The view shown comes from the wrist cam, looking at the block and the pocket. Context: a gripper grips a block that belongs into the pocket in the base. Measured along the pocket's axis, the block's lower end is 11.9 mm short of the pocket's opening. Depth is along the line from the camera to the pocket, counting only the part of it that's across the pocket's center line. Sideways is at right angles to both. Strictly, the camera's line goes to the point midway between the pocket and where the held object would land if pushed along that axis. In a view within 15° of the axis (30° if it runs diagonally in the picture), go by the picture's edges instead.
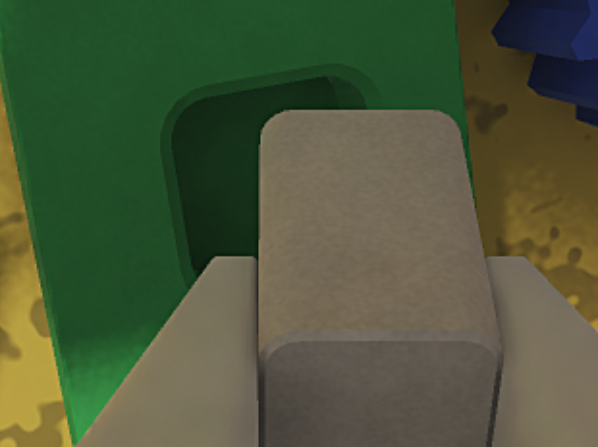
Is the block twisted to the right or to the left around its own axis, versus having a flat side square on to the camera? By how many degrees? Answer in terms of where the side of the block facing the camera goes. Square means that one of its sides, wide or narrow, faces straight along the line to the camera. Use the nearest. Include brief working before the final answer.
Across its tip, its midline runs from (266, 188) to (448, 188)
Square to the camera, that would run from (267, 196) to (448, 180)
So it's rolled about 6° to the right
Answer: right, 6°

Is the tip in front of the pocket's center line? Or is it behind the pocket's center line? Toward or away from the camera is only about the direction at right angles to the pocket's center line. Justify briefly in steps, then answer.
Tip at (357, 188), pocket at (283, 189)
Gap along the axis ≈ 11.9 mm
Pushed straight in, it lands at (327, 172)
Its miss has a component of 29.0 px away from the viewer
Scale that way ≈ 7.75 px/mm
Offset = 29.0 / 7.75 = 3.7 mm
Answer: behind

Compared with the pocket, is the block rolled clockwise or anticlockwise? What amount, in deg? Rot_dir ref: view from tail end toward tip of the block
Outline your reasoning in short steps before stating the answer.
Across its tip, its midline runs from (266, 188) to (448, 188)
Matched to the pocket, that would run from (266, 195) to (448, 182)
So it's rolled about 5° clockwise
Answer: clockwise, 5°

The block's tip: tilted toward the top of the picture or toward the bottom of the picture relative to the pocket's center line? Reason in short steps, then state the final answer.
Tip at (357, 188)
30 mm back along its center line: (372, 366)
If it were straight, that would be at (455, 243)
The difference has a component of 150.1 px toward the bottom of the picture
At about 10.41 px/mm, that's 150.1 / 10.41 = 14.4 mm
Its tail end leans asin(14.4 / 30) = 29° that way, so its tip points toward the top of the picture
Answer: up
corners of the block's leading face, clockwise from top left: (266, 111), (456, 111), (441, 260), (266, 260)
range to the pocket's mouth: 17.0 cm
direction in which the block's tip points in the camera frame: [0.00, -0.63, 0.77]
